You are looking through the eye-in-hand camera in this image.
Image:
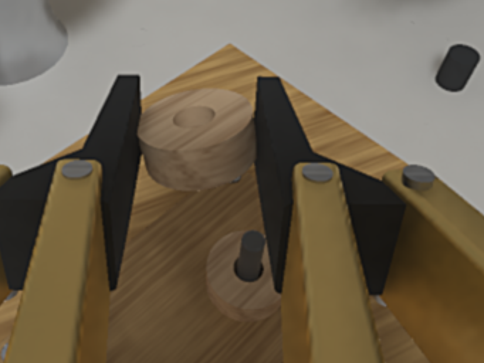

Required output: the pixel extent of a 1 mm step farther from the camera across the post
3.2
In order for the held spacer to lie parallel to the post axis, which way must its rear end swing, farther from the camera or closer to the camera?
closer
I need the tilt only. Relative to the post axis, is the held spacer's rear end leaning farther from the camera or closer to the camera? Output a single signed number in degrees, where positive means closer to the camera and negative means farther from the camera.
-17.4
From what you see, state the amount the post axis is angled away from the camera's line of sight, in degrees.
28.5°
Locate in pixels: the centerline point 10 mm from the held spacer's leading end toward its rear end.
(194, 118)
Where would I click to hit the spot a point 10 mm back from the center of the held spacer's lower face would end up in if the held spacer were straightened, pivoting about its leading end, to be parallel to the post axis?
(202, 127)
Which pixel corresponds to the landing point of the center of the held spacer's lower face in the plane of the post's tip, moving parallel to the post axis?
(199, 235)
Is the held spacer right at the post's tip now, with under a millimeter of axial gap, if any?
no
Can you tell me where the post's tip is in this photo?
(253, 239)
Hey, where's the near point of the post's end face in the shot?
(253, 248)
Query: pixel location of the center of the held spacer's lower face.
(201, 155)
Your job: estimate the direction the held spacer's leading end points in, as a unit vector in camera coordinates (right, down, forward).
[0.16, 0.85, 0.50]
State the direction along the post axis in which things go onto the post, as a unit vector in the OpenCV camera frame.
[-0.01, 0.65, 0.76]
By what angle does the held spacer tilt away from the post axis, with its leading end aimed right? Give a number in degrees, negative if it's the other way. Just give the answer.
12.1
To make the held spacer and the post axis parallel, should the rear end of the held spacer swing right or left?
right
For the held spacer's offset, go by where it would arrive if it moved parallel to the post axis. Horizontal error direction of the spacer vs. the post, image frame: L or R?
L
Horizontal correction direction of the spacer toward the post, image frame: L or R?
R
